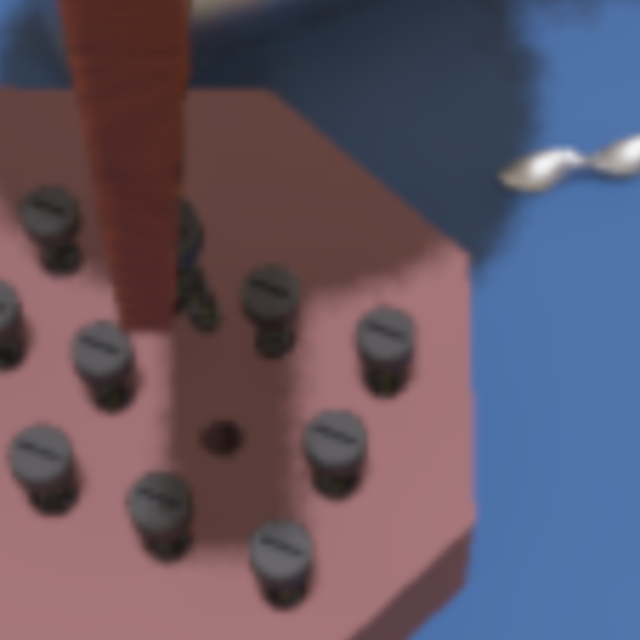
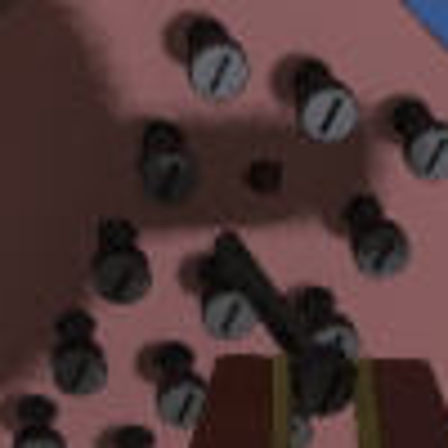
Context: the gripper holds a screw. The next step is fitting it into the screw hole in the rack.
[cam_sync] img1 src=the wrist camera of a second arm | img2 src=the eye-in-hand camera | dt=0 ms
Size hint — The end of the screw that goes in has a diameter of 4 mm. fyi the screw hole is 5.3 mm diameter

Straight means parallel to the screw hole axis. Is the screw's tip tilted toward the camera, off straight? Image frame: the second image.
Yes.
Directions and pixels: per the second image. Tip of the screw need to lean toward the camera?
No
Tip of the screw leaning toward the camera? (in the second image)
Yes
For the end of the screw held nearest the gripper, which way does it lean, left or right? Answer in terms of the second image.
right
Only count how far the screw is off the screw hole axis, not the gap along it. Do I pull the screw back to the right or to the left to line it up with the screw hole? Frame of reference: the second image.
right
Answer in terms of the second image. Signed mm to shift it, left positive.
-7 mm
